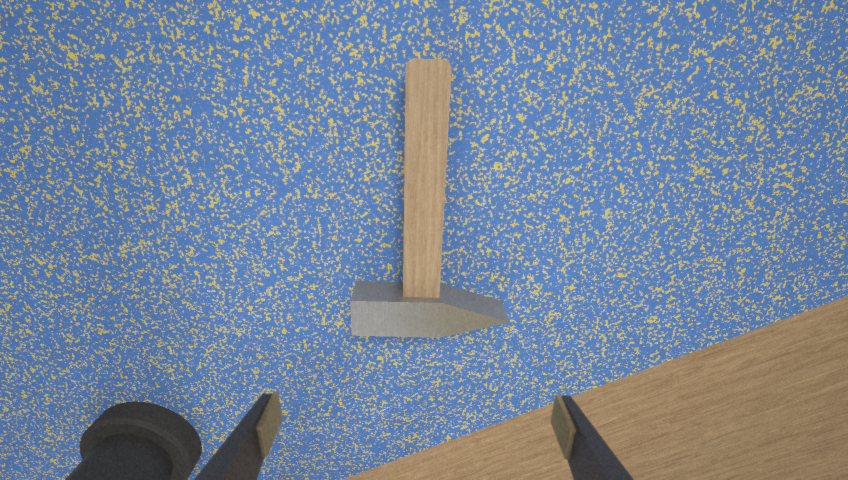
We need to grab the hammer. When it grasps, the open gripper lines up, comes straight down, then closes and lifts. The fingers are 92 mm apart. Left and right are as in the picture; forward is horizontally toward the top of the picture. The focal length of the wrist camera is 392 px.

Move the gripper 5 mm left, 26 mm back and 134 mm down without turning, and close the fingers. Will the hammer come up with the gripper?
Yes

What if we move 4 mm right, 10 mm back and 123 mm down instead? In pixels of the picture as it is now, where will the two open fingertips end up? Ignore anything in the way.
[353, 269] and [497, 271]

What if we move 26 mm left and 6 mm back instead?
[205, 419] and [473, 421]

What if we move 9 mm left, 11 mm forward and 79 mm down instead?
[310, 270] and [489, 272]

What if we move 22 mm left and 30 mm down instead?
[250, 349] and [476, 351]
